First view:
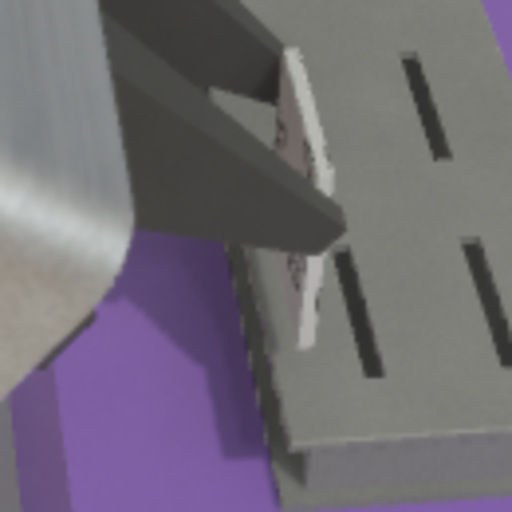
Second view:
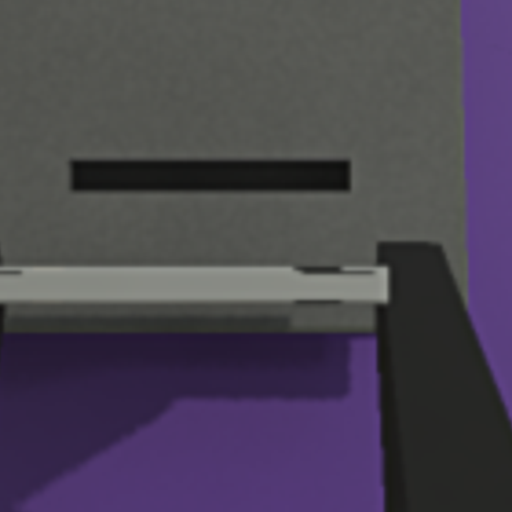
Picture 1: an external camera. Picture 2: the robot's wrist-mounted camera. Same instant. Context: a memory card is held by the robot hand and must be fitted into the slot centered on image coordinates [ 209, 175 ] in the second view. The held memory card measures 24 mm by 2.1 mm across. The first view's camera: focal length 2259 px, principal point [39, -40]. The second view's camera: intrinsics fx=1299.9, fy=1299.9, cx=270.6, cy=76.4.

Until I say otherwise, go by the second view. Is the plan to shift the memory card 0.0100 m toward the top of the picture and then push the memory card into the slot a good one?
Yes. It's already straight, so go ahead.
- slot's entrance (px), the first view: [357, 309]
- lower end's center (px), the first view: [289, 282]
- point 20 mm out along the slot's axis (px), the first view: [371, 206]
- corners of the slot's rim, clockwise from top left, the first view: [329, 245], [349, 244], [386, 376], [364, 378]
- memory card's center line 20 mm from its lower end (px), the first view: [300, 177]
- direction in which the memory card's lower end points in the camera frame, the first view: [0.00, 0.78, 0.62]
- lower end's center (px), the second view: [206, 290]
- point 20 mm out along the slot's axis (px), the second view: [196, 149]
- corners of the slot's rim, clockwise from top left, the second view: [68, 159], [350, 159], [350, 192], [67, 192]
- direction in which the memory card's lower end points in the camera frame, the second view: [0.00, 0.17, 0.99]
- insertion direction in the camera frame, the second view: [0.00, 0.17, 0.99]
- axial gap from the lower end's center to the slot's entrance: 0.0065 m
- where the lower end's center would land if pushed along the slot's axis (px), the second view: [210, 291]
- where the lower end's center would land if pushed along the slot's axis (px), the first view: [286, 314]
